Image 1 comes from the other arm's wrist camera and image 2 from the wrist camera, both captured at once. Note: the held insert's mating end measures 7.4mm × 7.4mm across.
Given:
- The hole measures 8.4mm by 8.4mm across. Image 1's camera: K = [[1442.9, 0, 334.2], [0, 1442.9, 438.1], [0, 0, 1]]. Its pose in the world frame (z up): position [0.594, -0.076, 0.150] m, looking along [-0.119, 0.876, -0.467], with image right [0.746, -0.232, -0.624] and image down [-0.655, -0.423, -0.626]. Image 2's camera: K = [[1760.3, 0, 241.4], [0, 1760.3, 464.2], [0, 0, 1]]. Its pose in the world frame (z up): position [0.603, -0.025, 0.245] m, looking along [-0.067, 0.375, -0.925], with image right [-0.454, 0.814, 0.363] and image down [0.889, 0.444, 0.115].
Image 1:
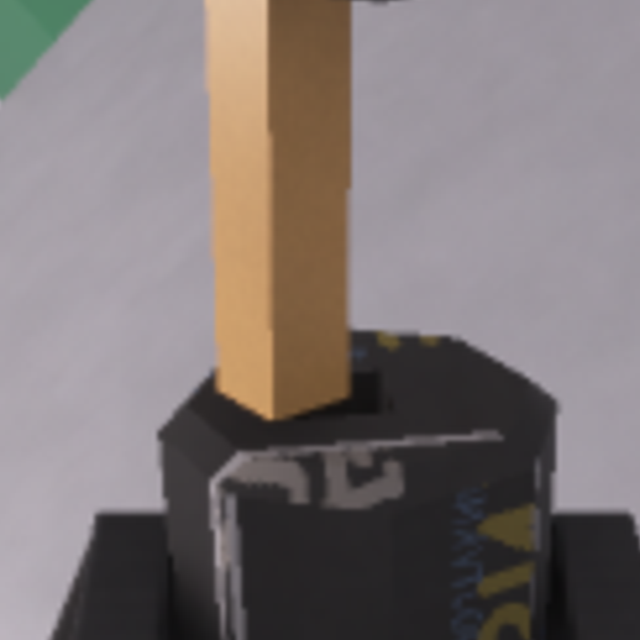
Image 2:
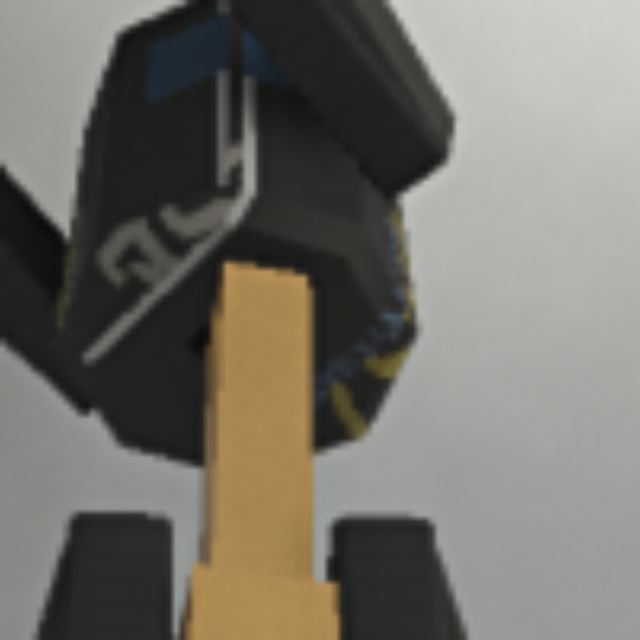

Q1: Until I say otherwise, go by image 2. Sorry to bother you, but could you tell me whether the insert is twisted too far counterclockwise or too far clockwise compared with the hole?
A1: Counterclockwise
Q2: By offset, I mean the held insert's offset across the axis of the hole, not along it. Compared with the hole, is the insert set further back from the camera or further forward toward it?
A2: Further forward
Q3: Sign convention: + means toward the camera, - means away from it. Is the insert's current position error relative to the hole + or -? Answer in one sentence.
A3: The error is +.
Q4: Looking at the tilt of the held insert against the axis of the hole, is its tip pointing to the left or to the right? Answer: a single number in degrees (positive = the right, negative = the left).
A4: 1.2
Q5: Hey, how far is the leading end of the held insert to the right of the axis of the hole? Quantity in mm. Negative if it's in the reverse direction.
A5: 0.9
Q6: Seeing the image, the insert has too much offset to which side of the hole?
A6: The right
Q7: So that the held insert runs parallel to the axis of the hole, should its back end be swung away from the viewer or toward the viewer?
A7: toward
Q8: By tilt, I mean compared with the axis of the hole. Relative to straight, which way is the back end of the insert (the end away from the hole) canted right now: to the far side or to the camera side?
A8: Far side
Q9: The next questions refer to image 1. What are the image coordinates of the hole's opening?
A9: (337, 394)
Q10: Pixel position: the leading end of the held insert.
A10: (282, 393)
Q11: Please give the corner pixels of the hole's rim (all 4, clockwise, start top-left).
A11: (281, 377), (380, 370), (395, 411), (291, 419)
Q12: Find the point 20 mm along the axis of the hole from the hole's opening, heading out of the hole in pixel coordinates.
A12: (330, 155)
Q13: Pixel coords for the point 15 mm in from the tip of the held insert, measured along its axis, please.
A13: (280, 211)
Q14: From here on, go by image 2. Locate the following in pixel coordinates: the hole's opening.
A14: (249, 342)
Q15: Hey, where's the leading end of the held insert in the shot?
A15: (258, 303)
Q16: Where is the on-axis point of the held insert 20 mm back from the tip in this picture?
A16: (256, 452)
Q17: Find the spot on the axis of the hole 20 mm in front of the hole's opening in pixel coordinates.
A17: (250, 486)
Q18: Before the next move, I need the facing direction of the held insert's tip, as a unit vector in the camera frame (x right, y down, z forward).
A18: [0.02, -0.66, 0.75]
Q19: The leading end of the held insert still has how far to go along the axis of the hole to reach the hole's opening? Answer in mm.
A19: 1.8 mm
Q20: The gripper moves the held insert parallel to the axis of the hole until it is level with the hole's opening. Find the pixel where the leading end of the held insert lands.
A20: (258, 291)
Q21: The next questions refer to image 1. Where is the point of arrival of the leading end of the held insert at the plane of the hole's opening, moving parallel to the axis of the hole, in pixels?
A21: (283, 414)
